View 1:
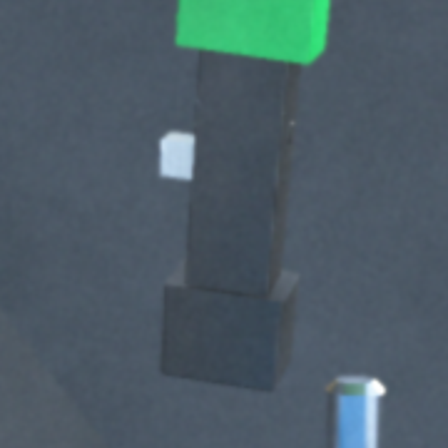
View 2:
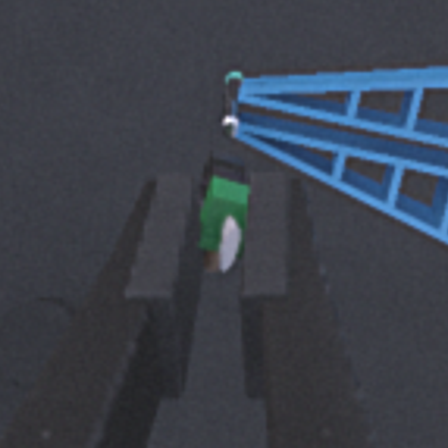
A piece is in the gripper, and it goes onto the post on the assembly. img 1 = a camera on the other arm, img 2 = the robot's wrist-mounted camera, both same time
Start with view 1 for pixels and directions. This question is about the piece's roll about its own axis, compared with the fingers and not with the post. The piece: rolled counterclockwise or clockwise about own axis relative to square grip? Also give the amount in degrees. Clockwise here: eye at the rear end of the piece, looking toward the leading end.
clockwise, 19°

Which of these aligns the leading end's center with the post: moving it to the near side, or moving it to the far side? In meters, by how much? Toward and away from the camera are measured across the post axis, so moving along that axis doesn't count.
near side, 0.0006 m

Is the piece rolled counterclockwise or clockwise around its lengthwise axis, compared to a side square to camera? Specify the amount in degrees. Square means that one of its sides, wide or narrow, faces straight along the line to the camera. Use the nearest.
clockwise, 10°

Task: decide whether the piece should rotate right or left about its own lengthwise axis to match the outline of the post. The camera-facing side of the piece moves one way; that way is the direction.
right
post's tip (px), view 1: (355, 380)
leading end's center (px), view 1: (227, 367)
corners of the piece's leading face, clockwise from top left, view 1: (181, 342), (292, 360), (275, 393), (158, 375)
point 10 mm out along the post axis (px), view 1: (359, 269)
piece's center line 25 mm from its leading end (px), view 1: (250, 77)
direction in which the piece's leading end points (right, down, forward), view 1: [-0.12, 0.87, 0.47]
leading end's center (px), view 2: (221, 174)
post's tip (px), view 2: (229, 128)
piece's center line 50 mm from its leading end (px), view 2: (228, 239)
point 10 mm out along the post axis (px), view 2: (228, 139)
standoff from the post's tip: 0.0007 m
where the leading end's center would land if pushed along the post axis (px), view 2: (221, 173)
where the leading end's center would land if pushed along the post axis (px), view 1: (227, 375)

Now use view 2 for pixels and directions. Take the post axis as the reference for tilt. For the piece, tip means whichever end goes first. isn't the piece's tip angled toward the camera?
no

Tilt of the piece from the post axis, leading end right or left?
left

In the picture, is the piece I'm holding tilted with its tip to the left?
Yes
